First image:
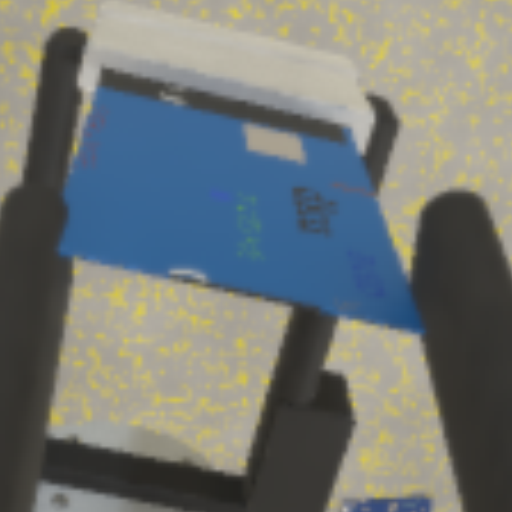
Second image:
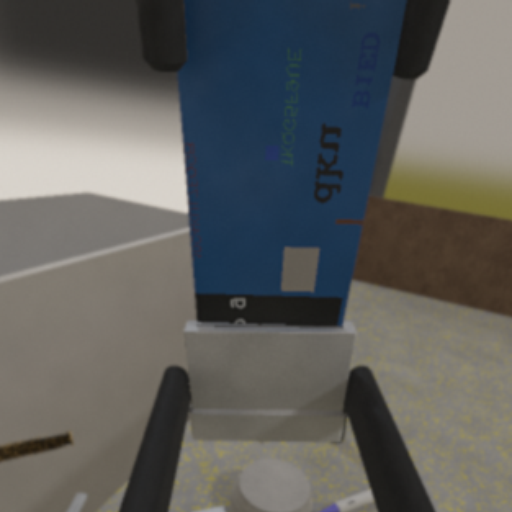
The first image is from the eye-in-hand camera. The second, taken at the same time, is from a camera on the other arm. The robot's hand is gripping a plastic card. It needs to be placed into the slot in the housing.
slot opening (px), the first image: (226, 101)
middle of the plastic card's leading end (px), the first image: (226, 101)
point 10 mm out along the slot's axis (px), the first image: (227, 113)
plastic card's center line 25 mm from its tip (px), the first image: (229, 141)
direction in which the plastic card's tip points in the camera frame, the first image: [0.03, -0.44, 0.90]
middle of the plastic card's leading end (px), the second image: (269, 324)
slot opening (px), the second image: (269, 326)
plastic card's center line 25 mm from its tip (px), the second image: (273, 256)
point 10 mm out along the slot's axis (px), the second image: (270, 300)
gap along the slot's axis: 0.7 mm
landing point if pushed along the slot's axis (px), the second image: (269, 326)
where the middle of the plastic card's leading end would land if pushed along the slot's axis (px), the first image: (226, 100)
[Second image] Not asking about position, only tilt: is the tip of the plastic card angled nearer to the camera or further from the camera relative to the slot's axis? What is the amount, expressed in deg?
3.8 degrees further
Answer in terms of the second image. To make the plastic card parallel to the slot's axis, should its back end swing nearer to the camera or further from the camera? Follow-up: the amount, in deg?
3.8 degrees further
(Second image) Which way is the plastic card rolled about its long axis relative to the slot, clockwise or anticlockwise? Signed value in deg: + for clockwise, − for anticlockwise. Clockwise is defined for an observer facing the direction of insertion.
0.0
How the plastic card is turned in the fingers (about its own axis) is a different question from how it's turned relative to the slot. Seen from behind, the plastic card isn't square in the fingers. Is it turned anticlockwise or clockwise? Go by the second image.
clockwise
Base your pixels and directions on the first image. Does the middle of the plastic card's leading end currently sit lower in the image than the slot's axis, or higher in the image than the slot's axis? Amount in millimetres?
0.1 mm higher
